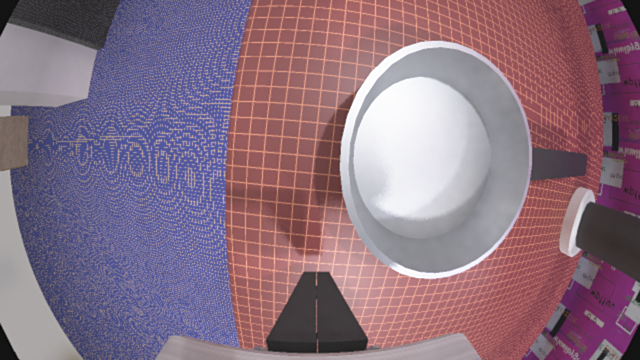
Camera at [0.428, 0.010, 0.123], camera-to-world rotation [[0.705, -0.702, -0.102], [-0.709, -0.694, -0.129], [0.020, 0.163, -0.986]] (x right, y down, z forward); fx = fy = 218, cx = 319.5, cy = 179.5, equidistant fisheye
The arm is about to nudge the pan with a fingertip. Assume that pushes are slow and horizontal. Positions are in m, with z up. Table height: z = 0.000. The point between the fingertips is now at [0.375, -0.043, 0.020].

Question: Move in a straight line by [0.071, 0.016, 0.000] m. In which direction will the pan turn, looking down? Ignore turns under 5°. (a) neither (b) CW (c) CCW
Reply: b
